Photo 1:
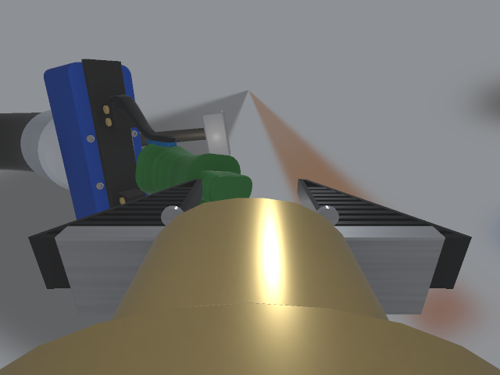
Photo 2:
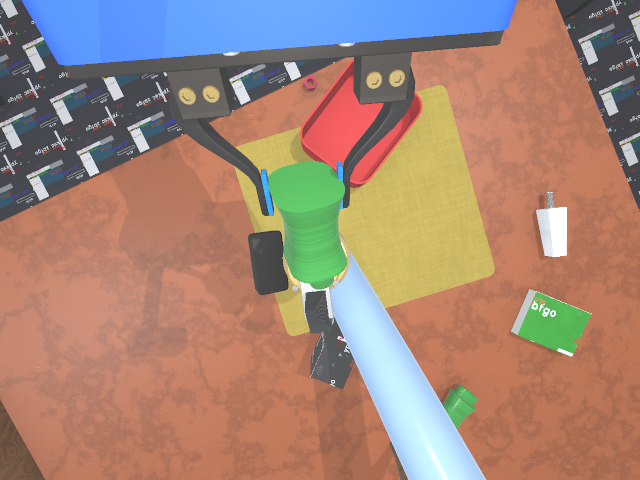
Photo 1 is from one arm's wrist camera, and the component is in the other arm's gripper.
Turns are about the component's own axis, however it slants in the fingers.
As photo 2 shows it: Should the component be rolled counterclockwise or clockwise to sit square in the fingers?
clockwise

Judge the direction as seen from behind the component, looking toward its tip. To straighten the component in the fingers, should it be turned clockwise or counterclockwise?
clockwise

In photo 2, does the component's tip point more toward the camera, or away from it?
away

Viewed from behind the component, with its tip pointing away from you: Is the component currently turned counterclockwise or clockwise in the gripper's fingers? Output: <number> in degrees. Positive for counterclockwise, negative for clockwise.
14
